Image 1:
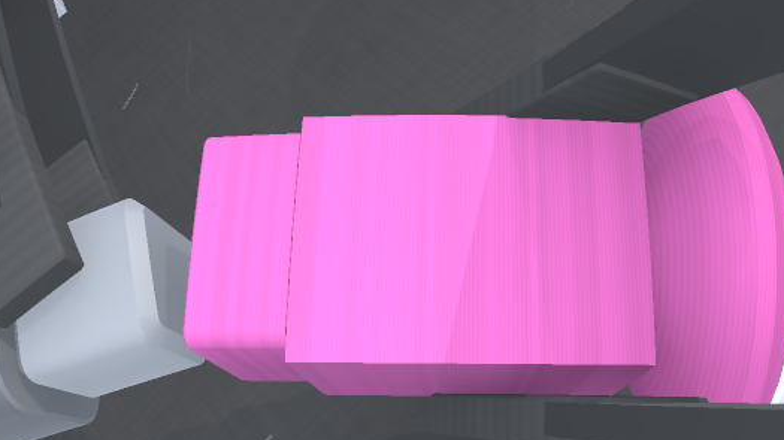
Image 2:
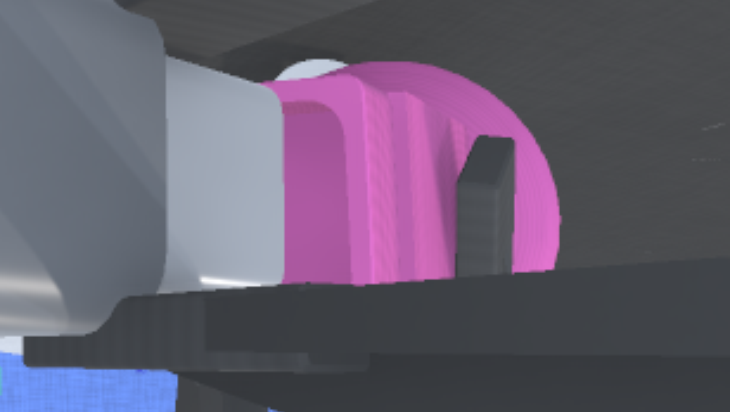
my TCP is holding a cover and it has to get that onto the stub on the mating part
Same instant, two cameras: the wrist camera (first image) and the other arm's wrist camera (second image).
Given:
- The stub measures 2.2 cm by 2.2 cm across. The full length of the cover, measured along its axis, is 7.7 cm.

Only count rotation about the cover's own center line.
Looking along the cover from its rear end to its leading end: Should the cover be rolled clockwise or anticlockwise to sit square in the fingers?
Anticlockwise
